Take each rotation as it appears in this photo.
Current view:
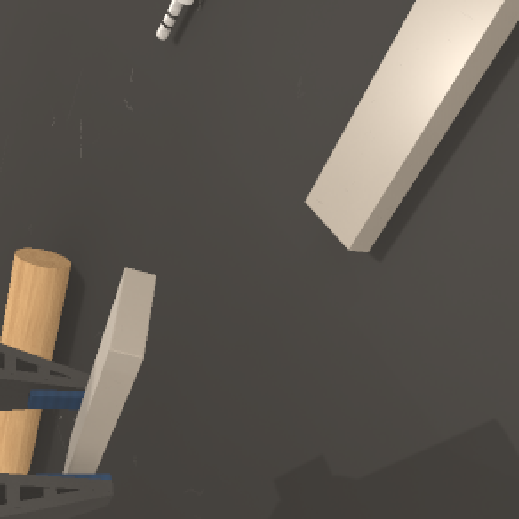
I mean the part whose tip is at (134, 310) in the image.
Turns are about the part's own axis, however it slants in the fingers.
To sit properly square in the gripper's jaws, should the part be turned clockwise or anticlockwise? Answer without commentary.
anticlockwise
